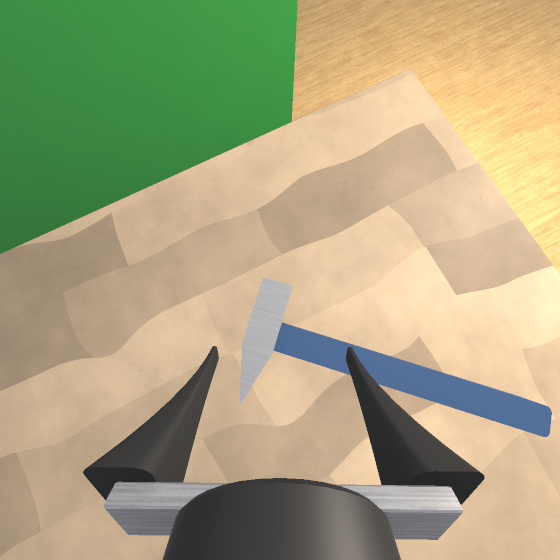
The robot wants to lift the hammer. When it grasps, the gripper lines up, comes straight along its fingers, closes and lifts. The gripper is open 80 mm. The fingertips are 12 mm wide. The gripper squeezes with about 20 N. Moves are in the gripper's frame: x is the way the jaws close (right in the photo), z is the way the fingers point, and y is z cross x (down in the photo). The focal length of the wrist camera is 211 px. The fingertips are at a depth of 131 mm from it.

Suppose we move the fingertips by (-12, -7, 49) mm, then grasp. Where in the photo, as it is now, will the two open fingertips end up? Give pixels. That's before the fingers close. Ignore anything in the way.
(219, 300) and (316, 300)

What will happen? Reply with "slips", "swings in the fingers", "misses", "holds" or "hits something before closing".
holds

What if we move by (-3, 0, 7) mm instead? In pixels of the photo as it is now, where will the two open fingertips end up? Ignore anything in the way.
(215, 344) and (338, 345)

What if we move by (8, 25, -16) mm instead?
(229, 401) and (361, 402)
